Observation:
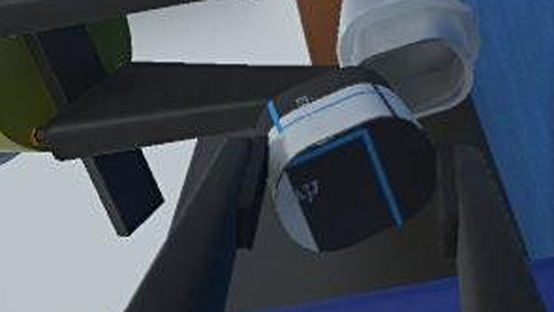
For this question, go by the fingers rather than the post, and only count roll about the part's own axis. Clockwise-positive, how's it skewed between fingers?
-21.8°
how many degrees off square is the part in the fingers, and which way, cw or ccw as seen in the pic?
21.8° ccw
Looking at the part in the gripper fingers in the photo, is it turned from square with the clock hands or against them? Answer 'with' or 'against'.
against
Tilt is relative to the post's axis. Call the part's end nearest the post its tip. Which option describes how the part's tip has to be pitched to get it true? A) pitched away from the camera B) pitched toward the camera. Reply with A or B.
B
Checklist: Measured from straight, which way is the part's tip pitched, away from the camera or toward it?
The tip is pitched 6.1° away from the camera.
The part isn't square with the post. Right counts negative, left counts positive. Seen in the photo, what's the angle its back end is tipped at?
-14.6°
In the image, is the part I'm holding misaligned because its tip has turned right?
No
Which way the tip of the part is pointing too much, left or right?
It points too much to the left.
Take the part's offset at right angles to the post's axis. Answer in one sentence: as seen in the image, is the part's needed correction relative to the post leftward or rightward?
Its needed correction is rightward.
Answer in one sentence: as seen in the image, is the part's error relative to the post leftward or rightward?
Its error is leftward.
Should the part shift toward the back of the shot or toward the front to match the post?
Toward the front
